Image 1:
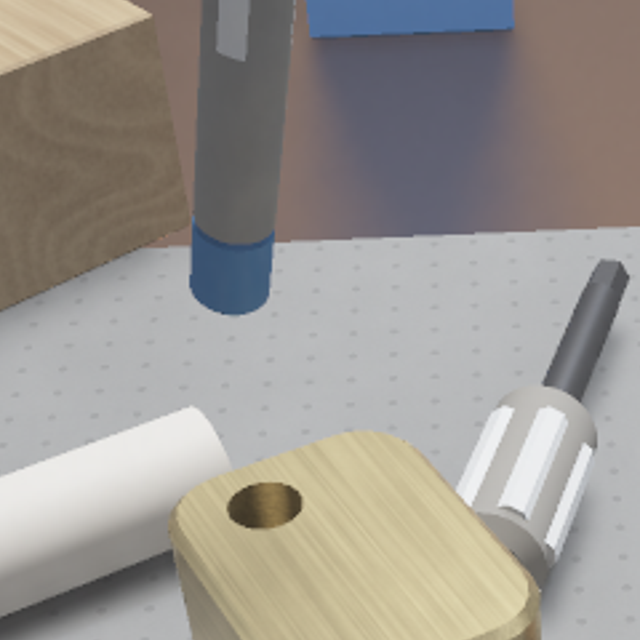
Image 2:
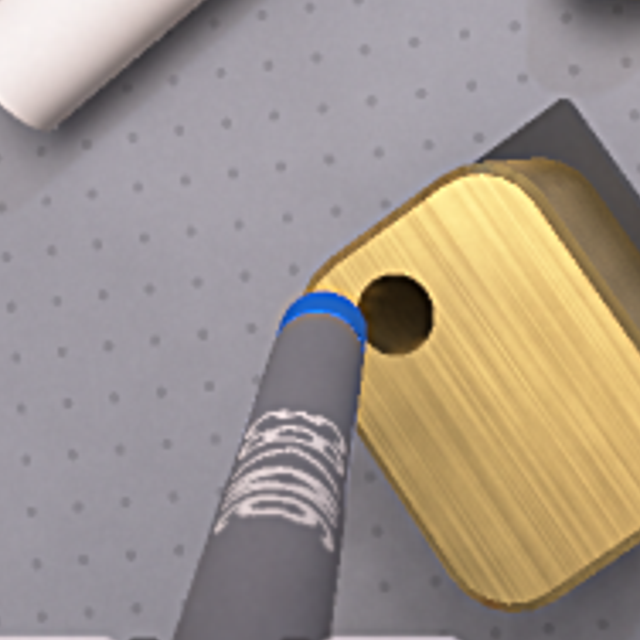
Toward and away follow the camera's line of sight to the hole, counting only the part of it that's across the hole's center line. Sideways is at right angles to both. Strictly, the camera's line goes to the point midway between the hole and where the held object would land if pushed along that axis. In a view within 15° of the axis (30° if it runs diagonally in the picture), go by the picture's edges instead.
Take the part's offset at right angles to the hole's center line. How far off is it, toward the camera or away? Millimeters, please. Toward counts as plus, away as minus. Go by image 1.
-1.1 mm
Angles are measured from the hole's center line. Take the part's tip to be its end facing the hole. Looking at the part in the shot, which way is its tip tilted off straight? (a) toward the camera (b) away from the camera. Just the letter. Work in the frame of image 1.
b
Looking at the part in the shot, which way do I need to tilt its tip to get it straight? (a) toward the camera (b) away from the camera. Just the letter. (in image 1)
a
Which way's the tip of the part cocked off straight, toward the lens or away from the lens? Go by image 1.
Away
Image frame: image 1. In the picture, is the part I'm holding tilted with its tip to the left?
Yes
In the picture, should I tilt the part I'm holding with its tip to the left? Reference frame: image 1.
No
